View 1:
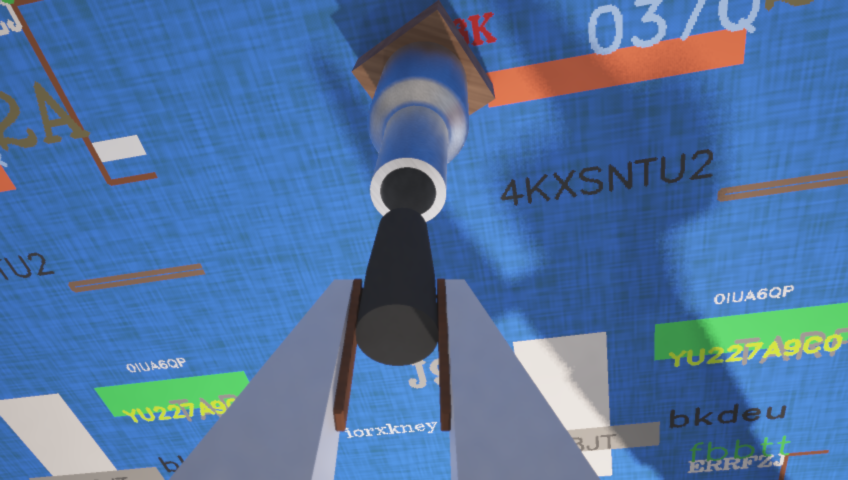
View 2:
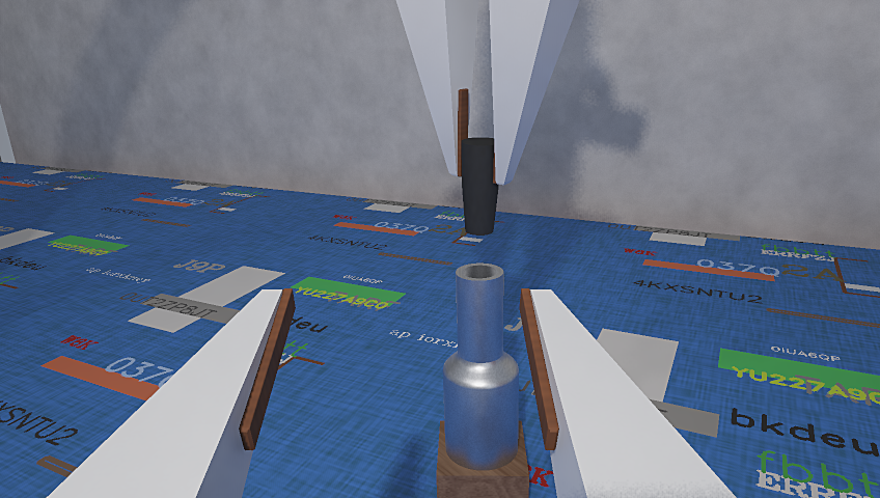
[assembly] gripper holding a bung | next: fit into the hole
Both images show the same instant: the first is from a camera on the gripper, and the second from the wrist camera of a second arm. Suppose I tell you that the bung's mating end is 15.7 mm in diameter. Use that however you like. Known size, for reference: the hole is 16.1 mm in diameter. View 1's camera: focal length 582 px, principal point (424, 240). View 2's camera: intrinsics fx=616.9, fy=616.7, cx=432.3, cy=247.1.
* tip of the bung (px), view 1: (403, 228)
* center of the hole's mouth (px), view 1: (408, 192)
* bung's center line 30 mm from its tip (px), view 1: (398, 305)
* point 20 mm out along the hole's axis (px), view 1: (402, 230)
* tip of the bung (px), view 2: (479, 230)
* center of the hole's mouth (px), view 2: (479, 271)
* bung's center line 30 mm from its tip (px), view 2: (480, 163)
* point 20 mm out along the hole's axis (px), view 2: (479, 229)
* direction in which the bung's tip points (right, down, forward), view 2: [0.01, 0.93, 0.37]
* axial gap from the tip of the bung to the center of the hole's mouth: 1.95 cm
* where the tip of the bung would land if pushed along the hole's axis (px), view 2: (479, 271)
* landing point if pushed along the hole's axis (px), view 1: (408, 192)
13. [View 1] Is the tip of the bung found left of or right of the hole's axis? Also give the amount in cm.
0.00 cm
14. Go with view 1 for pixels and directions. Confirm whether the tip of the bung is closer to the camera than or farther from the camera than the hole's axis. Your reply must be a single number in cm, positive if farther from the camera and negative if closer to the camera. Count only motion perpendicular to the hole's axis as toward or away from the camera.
-0.01
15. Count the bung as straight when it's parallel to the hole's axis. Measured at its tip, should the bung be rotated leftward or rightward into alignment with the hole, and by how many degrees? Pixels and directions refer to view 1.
Rightward, 2.8°
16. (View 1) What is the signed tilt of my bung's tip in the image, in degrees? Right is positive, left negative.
-2.8°
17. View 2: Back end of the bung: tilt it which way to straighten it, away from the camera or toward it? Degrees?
Away from the camera, 2.3°
